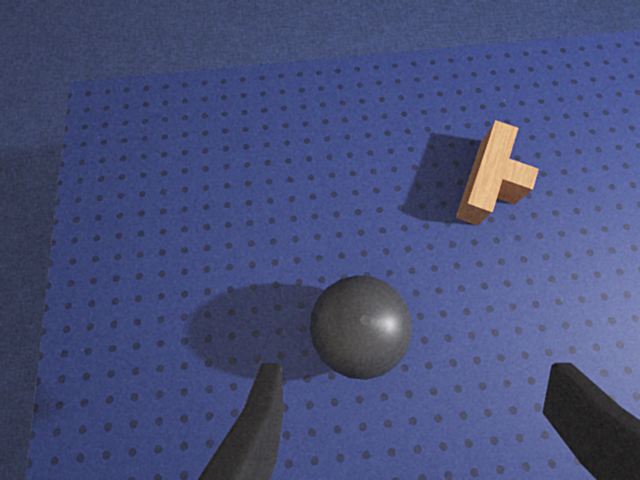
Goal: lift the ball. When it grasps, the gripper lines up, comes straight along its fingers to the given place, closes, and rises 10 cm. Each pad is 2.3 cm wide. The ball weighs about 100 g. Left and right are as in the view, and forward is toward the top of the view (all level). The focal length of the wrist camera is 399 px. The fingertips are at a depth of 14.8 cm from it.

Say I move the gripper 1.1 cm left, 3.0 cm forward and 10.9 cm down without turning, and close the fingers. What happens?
It's held firmly, and lifts cleanly.

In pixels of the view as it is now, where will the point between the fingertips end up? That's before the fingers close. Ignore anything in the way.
(357, 332)
